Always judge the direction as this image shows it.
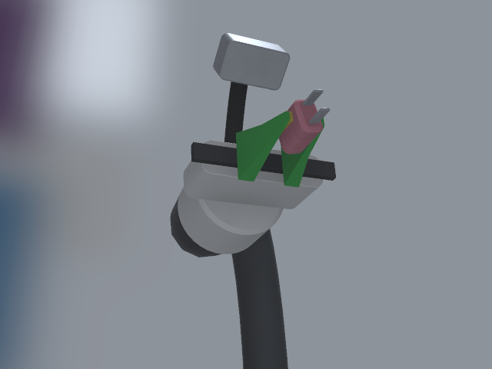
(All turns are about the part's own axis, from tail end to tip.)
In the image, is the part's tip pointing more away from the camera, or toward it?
toward
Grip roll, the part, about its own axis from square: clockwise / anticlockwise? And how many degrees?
anticlockwise, 13.9°
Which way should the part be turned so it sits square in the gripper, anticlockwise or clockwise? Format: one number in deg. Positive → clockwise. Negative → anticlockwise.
13.9
